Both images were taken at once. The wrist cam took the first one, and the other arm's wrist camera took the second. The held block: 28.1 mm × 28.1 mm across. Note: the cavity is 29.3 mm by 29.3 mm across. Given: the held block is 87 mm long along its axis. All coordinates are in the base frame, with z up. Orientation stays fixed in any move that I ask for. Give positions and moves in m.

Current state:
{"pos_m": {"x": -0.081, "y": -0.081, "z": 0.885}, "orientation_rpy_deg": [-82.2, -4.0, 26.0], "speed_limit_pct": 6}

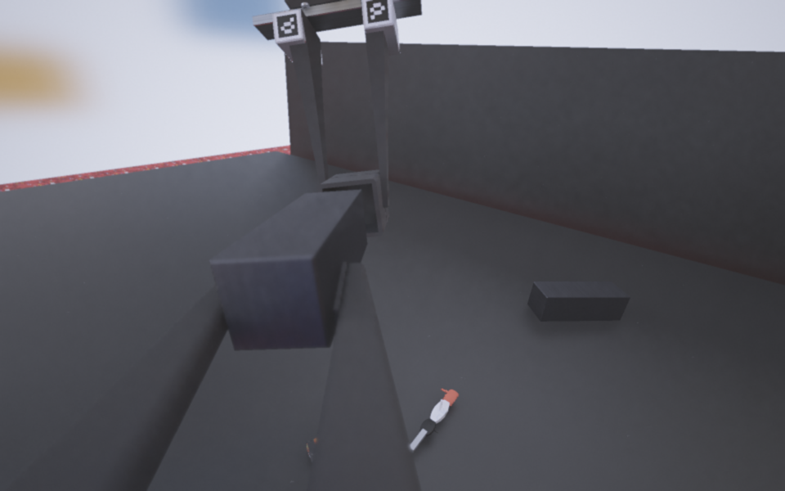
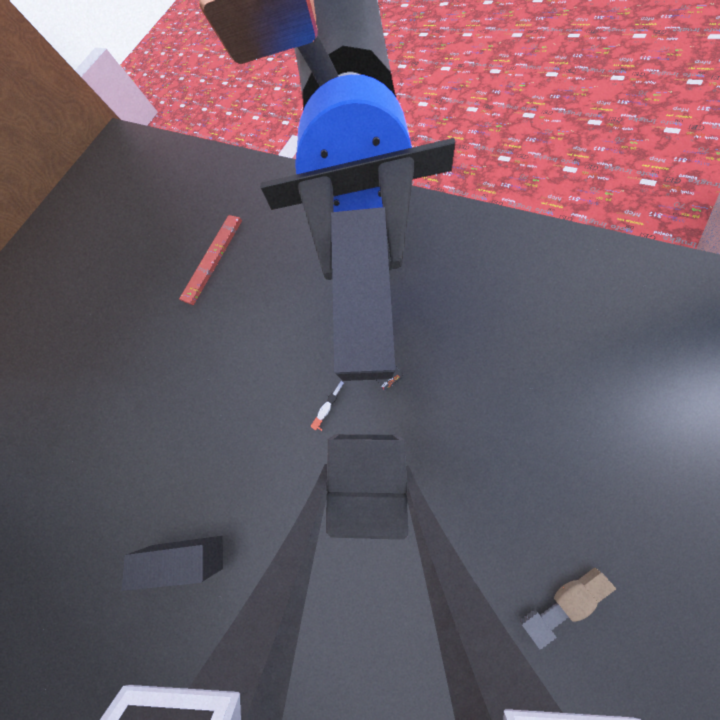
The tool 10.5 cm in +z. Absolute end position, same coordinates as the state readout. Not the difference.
{"x": -0.081, "y": -0.081, "z": 0.990}
